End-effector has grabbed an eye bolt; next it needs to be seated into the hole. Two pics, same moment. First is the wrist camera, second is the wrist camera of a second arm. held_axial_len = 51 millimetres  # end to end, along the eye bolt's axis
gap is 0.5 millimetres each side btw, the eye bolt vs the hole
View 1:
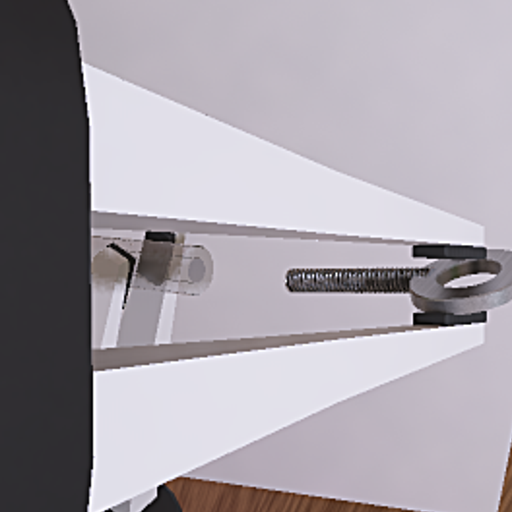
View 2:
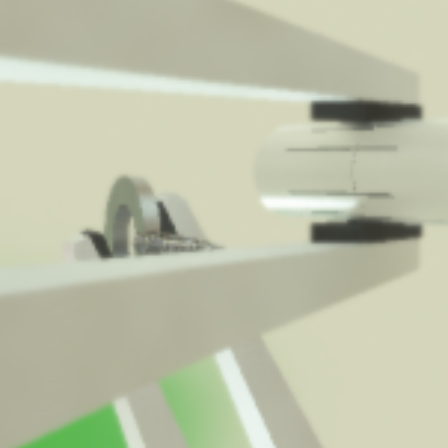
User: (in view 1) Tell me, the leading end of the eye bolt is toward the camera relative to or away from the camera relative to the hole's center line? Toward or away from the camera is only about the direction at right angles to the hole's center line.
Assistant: Toward
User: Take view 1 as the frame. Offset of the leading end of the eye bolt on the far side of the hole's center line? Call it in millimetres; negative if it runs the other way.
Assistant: -16
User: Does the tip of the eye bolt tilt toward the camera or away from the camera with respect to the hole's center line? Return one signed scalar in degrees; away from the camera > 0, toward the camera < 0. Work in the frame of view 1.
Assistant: 0.6
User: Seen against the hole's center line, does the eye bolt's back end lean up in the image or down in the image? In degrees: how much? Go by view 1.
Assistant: Up, 5.4°
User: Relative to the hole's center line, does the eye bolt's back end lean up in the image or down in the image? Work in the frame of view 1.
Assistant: Up
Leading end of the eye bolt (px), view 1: (291, 280)
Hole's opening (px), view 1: (196, 270)
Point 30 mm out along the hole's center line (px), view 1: (304, 282)
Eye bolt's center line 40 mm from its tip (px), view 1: (471, 280)
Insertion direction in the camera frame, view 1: [-0.90, -0.10, 0.42]
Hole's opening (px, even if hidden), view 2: (293, 170)
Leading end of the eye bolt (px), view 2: (215, 260)
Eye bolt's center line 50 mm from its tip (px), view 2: (113, 234)
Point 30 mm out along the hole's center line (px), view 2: (191, 169)
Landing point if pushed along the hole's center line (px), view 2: (344, 275)
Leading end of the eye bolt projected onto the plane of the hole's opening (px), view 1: (148, 265)
